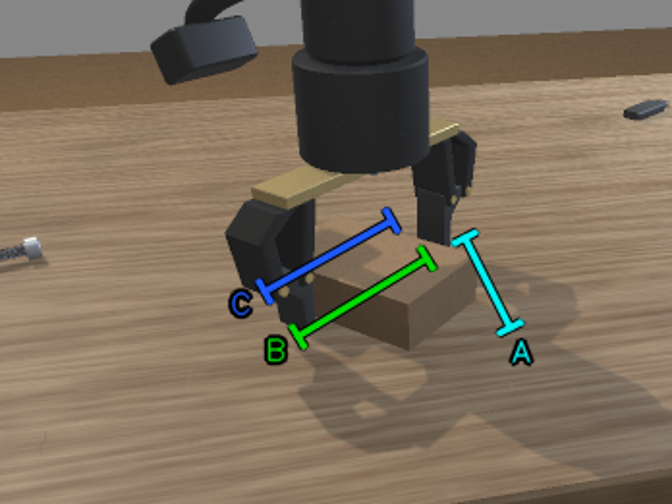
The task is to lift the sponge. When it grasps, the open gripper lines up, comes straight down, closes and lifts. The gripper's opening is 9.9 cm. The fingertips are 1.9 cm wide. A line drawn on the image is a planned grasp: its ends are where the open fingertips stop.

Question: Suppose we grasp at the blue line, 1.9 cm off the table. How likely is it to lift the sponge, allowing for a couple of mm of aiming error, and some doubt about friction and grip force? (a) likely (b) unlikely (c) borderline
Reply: a
